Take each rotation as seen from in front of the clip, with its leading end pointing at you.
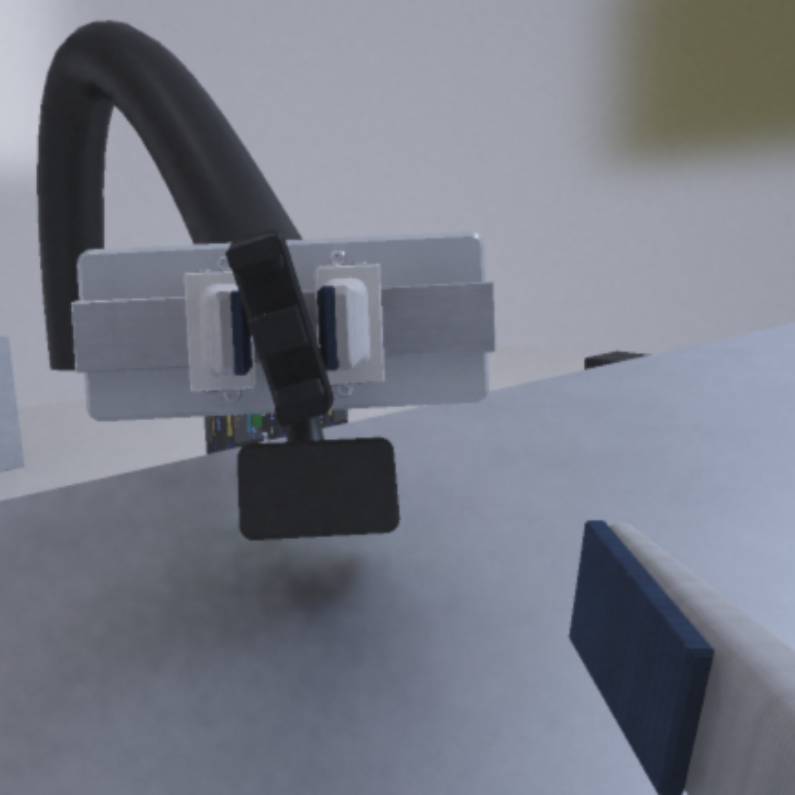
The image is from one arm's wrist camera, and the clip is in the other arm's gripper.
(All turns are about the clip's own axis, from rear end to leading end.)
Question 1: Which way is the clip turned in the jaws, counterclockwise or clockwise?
counterclockwise

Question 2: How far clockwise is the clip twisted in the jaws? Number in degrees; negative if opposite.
-14
